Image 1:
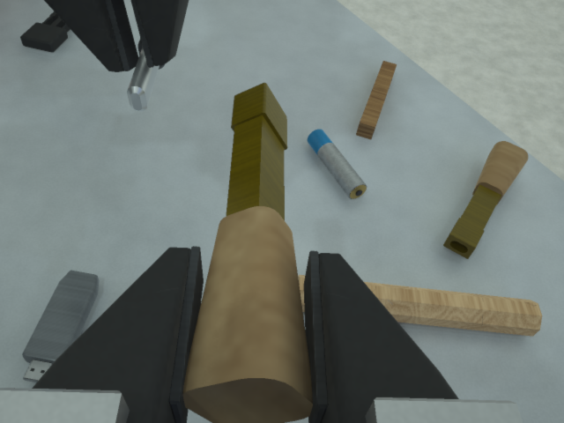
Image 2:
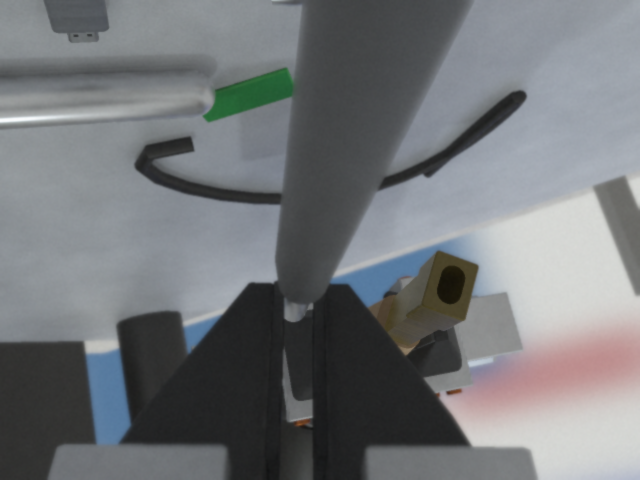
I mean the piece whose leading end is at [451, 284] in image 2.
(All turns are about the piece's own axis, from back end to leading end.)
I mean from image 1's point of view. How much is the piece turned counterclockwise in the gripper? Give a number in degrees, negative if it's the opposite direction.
30
